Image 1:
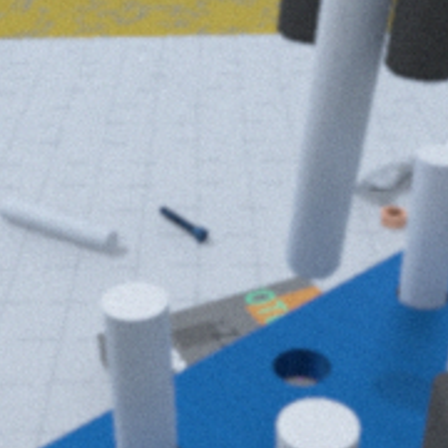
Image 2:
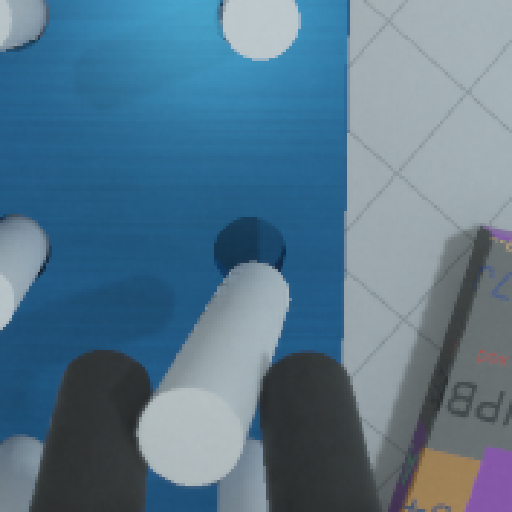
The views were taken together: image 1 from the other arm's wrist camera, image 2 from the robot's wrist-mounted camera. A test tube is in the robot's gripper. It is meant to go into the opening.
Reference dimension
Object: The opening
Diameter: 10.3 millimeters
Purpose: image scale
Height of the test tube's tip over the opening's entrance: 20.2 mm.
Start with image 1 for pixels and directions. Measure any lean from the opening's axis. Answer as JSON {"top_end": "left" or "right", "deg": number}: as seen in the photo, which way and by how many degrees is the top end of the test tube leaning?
{"top_end": "right", "deg": 5}

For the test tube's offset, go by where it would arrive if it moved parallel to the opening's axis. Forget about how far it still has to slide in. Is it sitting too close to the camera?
No

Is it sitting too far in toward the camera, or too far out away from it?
Too far out away from it

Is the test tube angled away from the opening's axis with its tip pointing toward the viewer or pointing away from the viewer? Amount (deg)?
away, 6°

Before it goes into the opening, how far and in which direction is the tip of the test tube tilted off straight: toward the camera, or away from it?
6° away from the camera

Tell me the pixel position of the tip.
(311, 264)

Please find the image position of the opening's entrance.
(301, 366)

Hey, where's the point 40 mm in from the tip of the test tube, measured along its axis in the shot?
(353, 22)

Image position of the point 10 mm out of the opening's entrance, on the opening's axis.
(304, 319)

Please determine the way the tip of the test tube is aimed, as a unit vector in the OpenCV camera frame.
[-0.07, 0.74, 0.67]

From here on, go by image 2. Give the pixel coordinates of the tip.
(255, 295)

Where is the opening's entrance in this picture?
(249, 252)

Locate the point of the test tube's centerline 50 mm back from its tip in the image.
(195, 426)

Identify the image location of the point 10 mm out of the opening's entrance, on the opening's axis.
(252, 268)

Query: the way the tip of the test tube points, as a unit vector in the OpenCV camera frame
[0.10, -0.04, 0.99]

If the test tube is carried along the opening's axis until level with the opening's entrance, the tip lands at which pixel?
(249, 260)

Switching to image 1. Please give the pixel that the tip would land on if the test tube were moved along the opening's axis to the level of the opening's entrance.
(306, 363)

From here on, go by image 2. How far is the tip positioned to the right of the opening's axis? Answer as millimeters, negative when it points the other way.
0.0

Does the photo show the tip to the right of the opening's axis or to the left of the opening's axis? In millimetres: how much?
0.0 mm
